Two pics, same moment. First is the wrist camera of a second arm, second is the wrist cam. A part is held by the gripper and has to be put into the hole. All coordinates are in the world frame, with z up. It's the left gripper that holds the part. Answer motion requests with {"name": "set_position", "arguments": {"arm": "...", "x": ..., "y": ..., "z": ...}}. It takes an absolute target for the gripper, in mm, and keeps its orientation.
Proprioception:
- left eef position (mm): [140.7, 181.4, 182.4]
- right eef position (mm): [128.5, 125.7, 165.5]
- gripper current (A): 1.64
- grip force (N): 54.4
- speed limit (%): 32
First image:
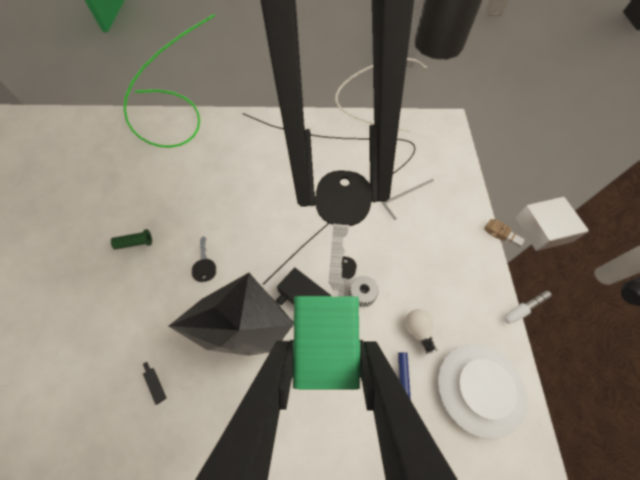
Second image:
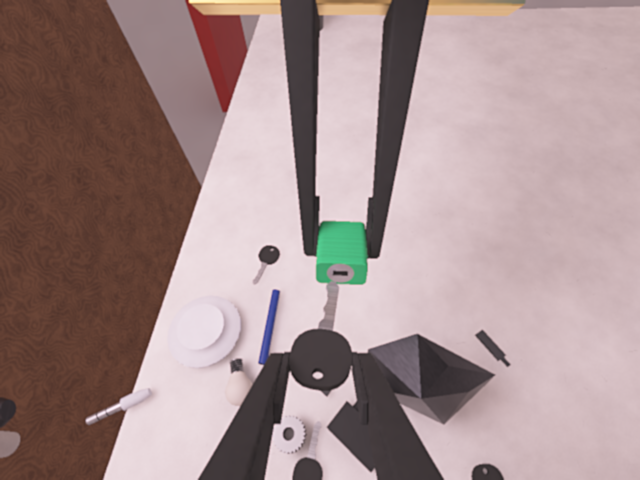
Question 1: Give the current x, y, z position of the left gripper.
[140.7, 181.4, 182.4]
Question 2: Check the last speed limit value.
32%
